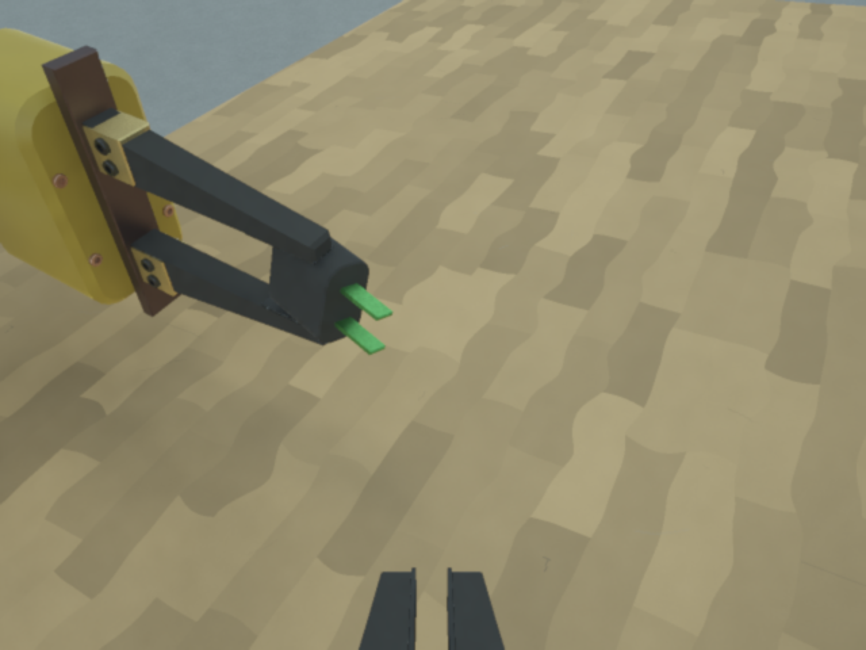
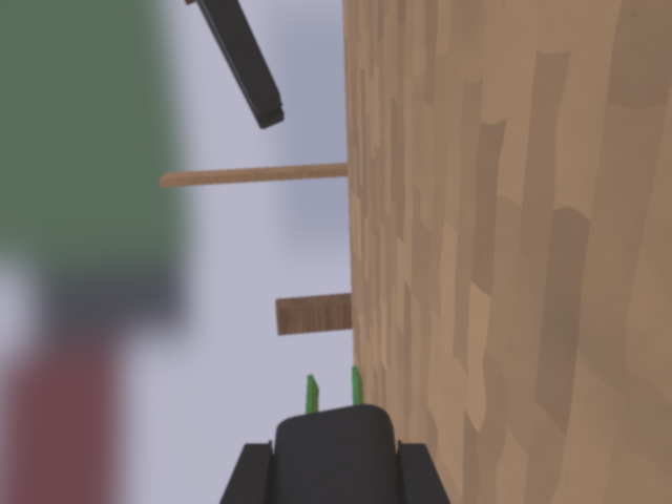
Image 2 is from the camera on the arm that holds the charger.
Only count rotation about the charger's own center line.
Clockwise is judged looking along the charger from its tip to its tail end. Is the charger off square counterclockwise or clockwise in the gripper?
clockwise
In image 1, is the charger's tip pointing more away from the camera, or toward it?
toward
